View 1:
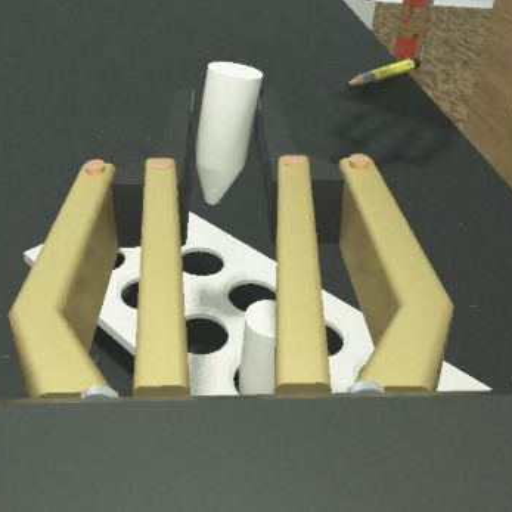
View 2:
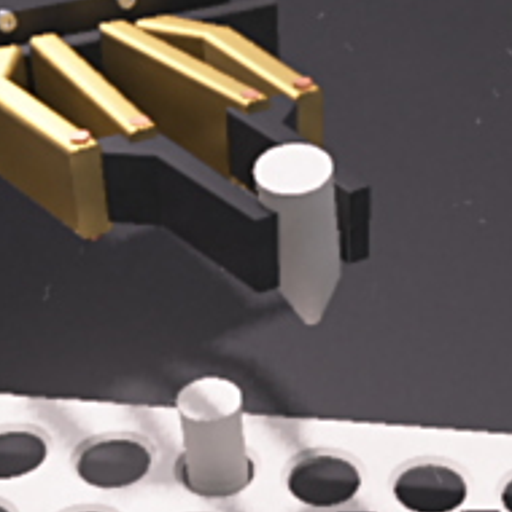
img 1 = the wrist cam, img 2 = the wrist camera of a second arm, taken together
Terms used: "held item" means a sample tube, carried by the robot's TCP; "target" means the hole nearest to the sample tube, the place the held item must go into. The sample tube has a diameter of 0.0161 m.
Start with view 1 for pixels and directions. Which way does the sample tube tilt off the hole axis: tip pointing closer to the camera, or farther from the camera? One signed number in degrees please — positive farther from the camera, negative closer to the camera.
-4
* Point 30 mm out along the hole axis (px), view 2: (319, 389)
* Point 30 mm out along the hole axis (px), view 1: (205, 257)
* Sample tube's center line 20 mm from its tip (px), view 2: (303, 253)
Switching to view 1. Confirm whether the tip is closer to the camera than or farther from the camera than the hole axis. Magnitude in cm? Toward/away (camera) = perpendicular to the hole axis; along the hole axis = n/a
0.04 cm closer
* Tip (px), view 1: (211, 201)
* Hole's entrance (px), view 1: (200, 329)
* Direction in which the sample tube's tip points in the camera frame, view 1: [-0.17, 0.93, 0.32]
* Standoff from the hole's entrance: 5.18 cm
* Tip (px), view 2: (311, 318)
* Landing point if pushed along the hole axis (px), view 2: (320, 476)
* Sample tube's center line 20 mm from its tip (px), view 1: (222, 142)
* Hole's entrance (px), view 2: (323, 475)
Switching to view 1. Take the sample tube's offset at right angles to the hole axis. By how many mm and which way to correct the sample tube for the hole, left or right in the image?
0.8 mm left
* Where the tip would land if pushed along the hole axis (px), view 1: (203, 330)
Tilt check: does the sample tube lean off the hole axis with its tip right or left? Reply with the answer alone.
Left
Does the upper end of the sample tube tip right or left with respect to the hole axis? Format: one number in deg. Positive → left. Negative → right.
-6
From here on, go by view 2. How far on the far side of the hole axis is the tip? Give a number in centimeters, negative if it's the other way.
-0.01
